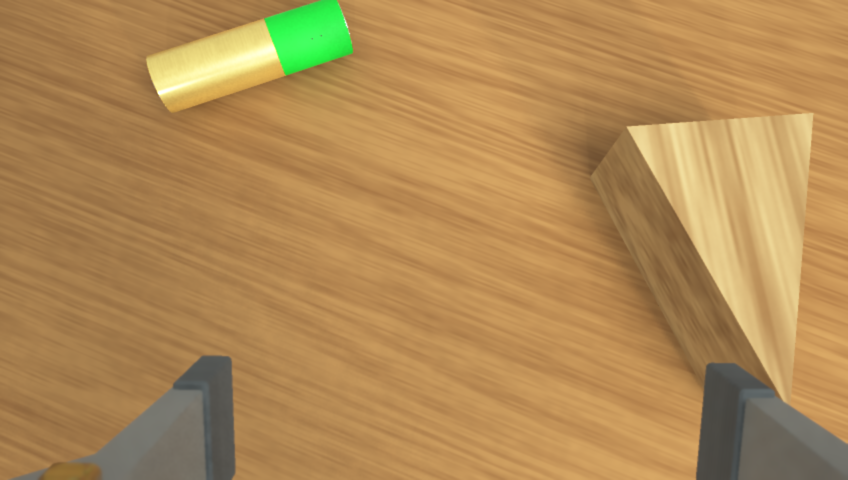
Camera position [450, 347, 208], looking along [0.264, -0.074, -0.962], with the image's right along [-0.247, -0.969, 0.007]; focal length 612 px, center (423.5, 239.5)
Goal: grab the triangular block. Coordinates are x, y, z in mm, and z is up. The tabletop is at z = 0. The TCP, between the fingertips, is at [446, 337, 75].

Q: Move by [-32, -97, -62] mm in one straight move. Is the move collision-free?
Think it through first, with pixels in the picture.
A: Path of the gripper's tip: [467, 419] to [788, 439]
Height above the table: 75 mm to 13 mm
Nothing is in the way.
Answer: Yes

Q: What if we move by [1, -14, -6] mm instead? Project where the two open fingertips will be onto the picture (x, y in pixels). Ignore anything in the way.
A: [305, 393] and [746, 400]

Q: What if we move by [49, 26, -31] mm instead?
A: [142, 261] and [495, 266]

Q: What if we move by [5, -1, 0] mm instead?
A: [237, 392] and [698, 399]

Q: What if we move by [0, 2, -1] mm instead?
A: [226, 416] and [687, 423]

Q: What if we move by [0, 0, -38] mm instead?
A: [276, 415] and [636, 420]

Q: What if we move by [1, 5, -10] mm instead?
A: [226, 417] and [658, 423]

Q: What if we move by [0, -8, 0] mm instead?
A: [272, 406] and [735, 412]

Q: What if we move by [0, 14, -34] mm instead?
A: [218, 429] and [592, 434]
